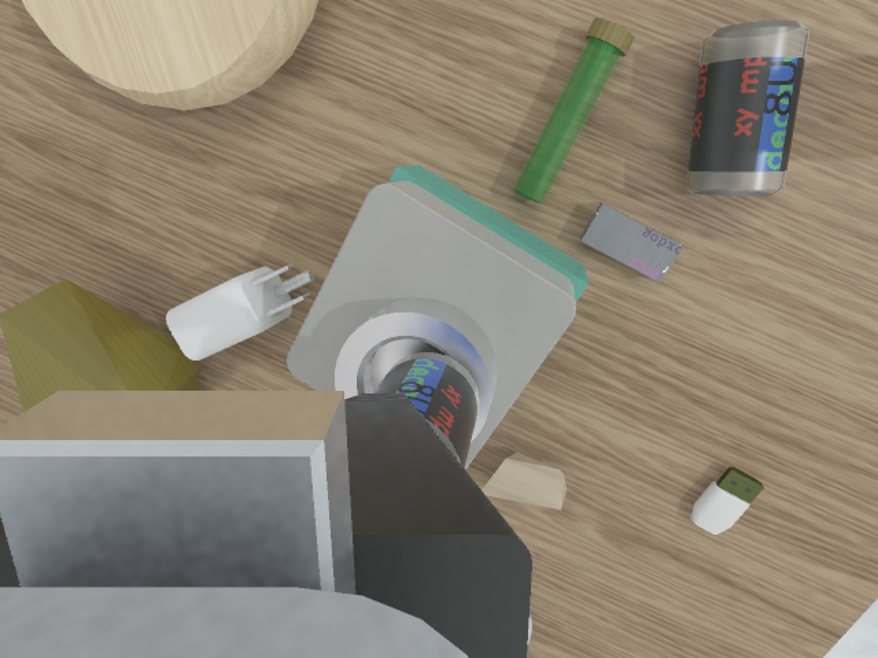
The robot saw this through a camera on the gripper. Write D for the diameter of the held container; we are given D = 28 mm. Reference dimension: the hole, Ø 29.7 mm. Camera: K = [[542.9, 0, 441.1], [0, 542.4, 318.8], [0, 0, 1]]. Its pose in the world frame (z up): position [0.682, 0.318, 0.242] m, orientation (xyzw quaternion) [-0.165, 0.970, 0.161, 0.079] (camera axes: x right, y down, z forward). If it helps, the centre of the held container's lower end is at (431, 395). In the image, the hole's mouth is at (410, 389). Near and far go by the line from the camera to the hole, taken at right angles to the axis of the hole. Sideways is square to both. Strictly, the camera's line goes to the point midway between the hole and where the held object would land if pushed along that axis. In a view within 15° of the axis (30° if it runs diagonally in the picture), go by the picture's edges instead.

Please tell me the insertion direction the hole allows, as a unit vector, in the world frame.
[0.00, 0.00, -1.00]
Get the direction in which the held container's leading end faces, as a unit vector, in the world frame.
[0.03, 0.01, -1.00]
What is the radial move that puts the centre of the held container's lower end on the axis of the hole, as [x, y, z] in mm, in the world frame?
[6.3, 0.9, 0.0]
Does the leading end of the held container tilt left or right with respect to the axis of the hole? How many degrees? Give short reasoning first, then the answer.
Leading end at (431, 395)
10 mm back along its center line: (424, 411)
If it were straight, that would be at (422, 411)
The difference has a component of 1.1 px right
At about 3.73 px/mm, that's 1.1 / 3.73 = 0.3 mm
Its tail end leans asin(0.3 / 10) = 2° that way, so its leading end points left
So: 2° left
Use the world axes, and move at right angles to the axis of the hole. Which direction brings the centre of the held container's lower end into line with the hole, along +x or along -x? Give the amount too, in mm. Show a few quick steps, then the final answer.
Move right ≈ -6.0 mm, along [-0.98, 0.19, 0.00]
Move to the far side ≈ 2.1 mm, along [0.19, 0.98, 0.00]
x: -6.0 × -0.98 + 2.1 × 0.19 = 6.3 mm
So: 6.3 mm +x
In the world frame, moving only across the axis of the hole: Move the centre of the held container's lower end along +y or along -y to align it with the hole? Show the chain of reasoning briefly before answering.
Move right ≈ -6.0 mm, along [-0.98, 0.19, 0.00]
Move to the far side ≈ 2.1 mm, along [0.19, 0.98, 0.00]
y: -6.0 × 0.19 + 2.1 × 0.98 = 0.9 mm
So: +y
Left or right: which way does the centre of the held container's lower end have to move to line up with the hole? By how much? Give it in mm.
6.0 mm left
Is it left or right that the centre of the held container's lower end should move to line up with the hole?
left
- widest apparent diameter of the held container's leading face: 84 px
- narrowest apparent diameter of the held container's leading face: 75 px
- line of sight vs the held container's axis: 27°
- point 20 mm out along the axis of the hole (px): (390, 421)
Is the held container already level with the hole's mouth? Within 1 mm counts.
yes
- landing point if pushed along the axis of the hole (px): (431, 394)
